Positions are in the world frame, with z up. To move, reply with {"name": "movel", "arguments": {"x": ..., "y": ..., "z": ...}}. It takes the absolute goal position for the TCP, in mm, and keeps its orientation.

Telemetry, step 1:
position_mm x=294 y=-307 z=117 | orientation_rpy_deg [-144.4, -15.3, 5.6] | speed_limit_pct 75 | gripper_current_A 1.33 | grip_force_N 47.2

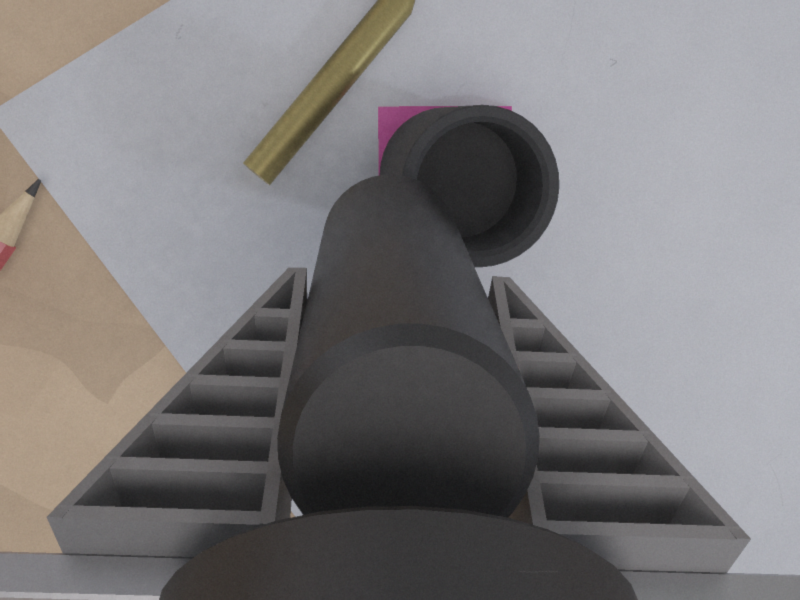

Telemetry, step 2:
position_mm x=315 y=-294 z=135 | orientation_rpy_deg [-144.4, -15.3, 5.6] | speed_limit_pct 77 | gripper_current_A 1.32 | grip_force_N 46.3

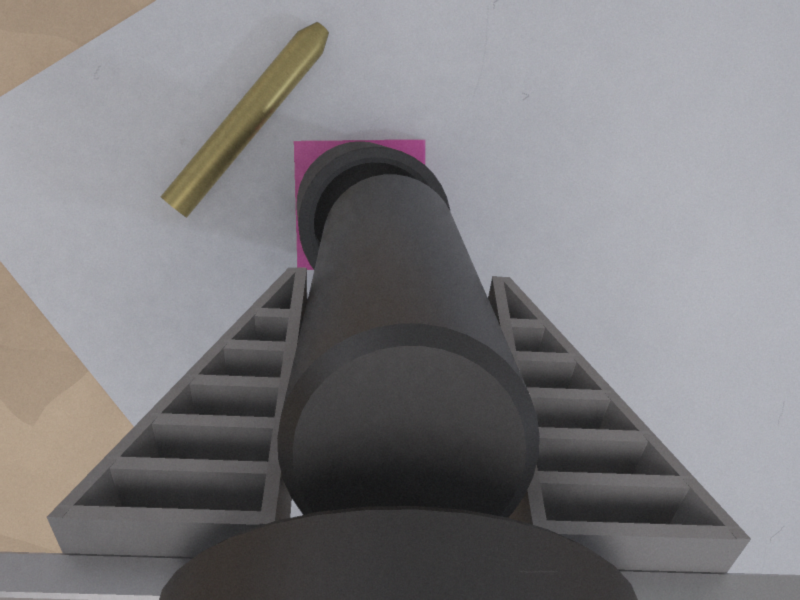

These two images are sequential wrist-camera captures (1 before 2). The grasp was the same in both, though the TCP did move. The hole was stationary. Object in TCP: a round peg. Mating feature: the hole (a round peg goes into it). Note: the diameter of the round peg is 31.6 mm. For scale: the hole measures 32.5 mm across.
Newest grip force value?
46.3 N

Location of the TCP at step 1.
x=294 y=-307 z=117

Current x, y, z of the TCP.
x=315 y=-294 z=135

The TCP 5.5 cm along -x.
{"name": "movel", "arguments": {"x": 260, "y": -294, "z": 135}}
